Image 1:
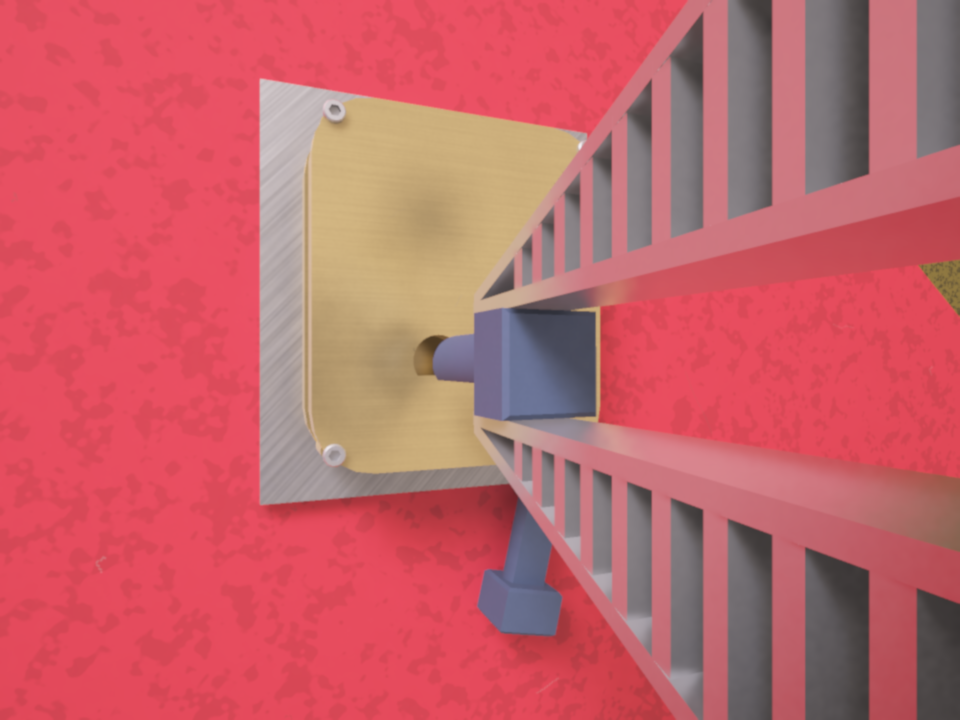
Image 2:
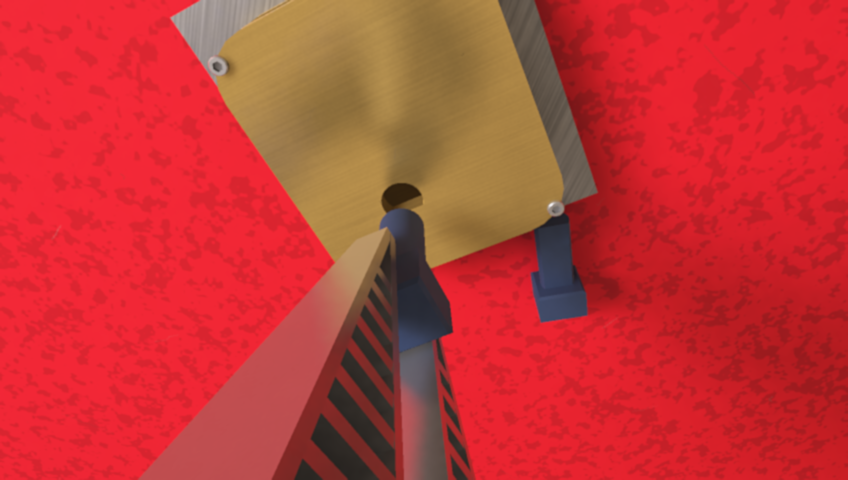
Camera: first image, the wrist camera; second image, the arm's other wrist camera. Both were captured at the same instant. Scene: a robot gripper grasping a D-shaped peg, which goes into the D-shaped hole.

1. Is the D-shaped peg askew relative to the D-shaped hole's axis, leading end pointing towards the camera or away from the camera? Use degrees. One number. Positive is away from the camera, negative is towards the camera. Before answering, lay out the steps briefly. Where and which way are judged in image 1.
If it were straight, the D-shaped peg would be seen about 20° from end-on
It's seen about 22° from end-on
Its tail end leans 22 - 20 = 2° away from the camera, so its leading end points towards the camera
=> -2

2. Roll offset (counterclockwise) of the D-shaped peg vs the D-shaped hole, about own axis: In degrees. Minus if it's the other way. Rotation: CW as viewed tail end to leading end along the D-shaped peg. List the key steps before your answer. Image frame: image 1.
Across its leading end, its midline runs from [459, 341] to [459, 385]
Matched to the D-shaped hole, that would run from [459, 341] to [459, 385]
So it's rolled about 0°
=> 0

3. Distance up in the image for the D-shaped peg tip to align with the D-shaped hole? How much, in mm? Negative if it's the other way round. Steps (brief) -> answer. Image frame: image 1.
Leading end at [459, 363], D-shaped hole at [438, 360]
Gap along the axis ≈ 16.1 mm
Pushed straight in, it lands at [439, 363]
Its miss has a component of 2.6 px down in the image
Scale that way ≈ 3.66 px/mm
Offset = 2.6 / 3.66 = 0.7 mm
=> 0.7
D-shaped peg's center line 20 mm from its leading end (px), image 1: [494, 363]
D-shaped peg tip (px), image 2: [401, 228]
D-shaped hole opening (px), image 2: [402, 201]
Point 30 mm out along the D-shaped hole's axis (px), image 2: [398, 251]
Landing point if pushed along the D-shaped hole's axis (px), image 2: [403, 202]

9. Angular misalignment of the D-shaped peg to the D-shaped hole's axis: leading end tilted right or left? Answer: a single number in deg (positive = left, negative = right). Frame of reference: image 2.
2

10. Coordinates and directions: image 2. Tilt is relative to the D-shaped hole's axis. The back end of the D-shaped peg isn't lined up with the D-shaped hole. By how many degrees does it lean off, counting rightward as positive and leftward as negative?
+2°
